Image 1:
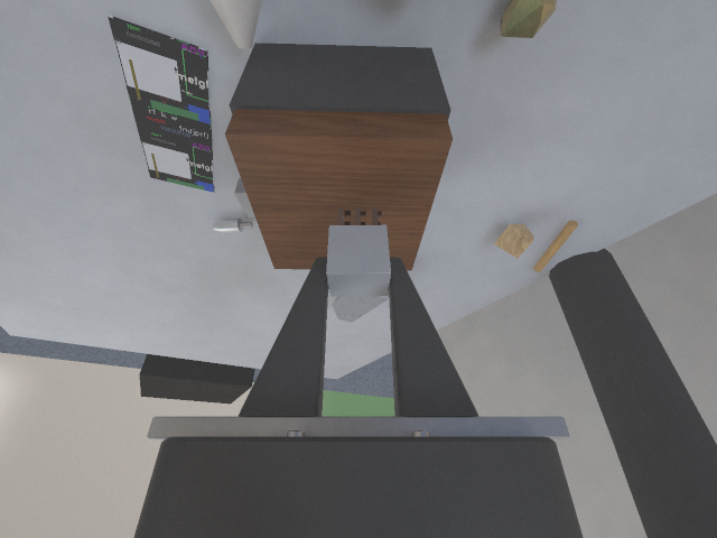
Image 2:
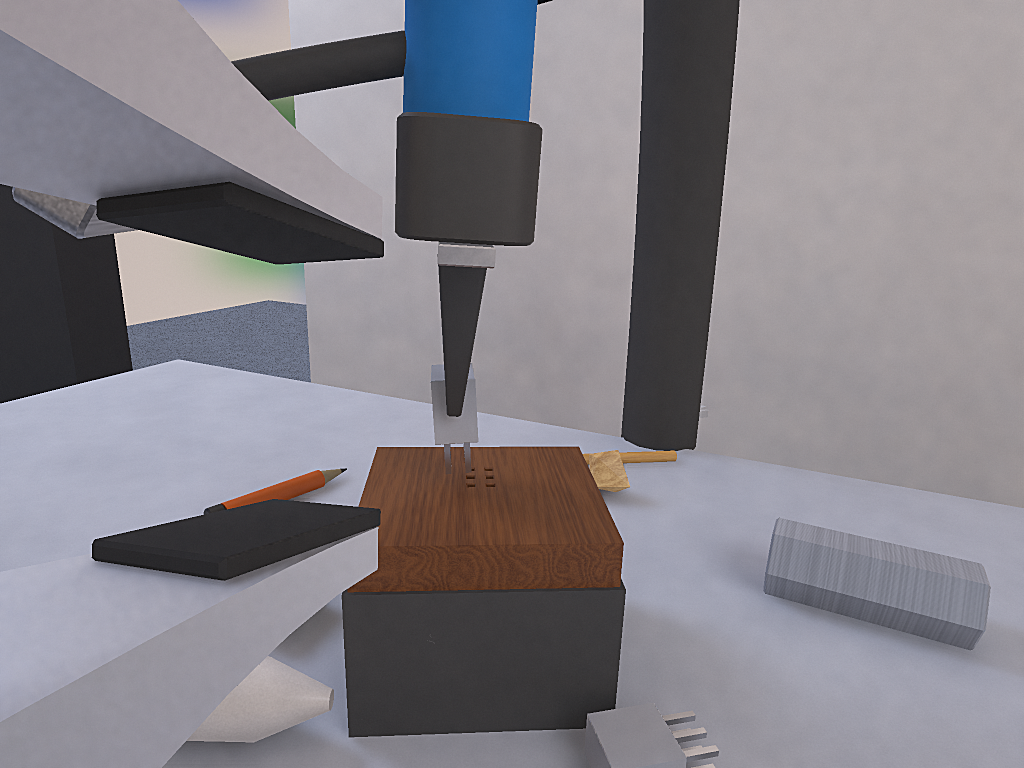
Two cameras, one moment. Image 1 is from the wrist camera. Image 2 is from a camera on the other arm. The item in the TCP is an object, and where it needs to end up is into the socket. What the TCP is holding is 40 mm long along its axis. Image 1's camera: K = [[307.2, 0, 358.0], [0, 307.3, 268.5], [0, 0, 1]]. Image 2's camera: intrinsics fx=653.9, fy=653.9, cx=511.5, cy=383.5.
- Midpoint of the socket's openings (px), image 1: [362, 219]
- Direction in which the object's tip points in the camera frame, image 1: [-0.01, -0.80, 0.60]
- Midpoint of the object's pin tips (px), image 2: [458, 464]
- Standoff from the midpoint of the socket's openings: 7 mm
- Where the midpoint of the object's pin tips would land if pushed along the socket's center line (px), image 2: [458, 479]
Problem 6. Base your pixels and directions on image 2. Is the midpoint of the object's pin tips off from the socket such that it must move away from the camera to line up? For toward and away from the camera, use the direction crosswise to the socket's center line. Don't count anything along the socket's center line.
Yes
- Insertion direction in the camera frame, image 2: [-0.03, 0.96, 0.28]
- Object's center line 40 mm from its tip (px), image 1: [358, 285]
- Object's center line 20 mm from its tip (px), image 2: [455, 419]
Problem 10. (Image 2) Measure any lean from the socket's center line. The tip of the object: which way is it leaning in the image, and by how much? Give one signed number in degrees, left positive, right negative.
-4°
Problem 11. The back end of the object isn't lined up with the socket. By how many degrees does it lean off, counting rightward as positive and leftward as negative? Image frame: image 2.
-4°
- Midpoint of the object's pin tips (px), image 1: [357, 216]
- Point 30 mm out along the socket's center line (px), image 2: [481, 410]
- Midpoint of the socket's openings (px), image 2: [480, 476]
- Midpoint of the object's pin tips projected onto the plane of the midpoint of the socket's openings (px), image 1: [357, 206]
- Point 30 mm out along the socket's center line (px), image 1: [363, 266]
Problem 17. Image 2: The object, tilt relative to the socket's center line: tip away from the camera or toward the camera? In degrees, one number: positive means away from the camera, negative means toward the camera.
0
